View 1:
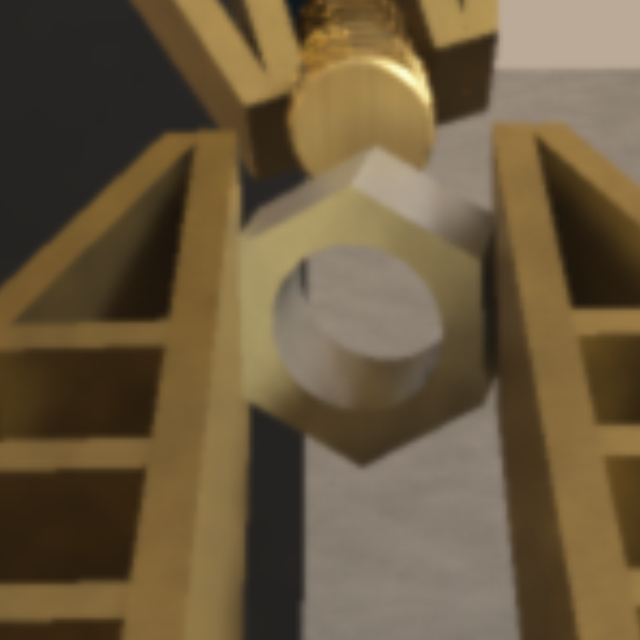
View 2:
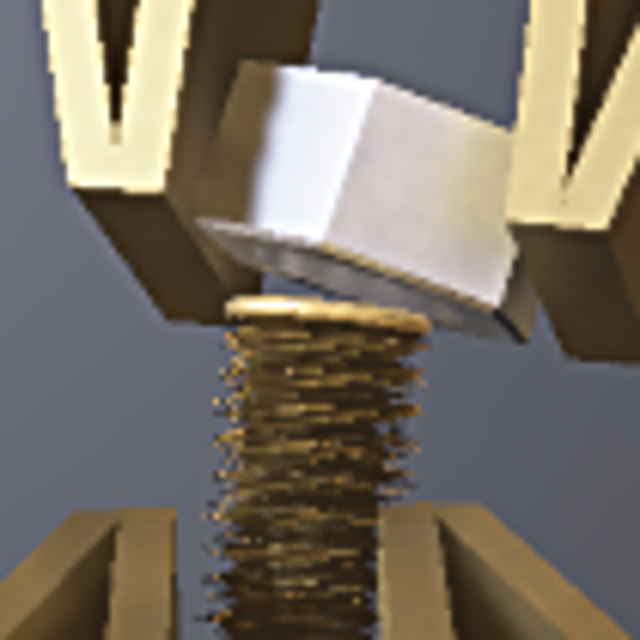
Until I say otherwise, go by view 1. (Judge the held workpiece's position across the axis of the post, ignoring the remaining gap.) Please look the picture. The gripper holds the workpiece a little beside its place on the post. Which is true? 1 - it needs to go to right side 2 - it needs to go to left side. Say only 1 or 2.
2
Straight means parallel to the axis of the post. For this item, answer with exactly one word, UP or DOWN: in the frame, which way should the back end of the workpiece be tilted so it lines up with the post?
UP
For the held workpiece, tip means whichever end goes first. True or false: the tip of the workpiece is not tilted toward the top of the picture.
False
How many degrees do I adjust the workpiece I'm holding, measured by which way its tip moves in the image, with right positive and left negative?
-12°
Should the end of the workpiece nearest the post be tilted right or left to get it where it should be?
left
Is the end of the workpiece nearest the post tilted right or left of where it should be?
right
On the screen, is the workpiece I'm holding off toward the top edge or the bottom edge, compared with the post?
bottom
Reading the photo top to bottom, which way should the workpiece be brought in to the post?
Toward the top
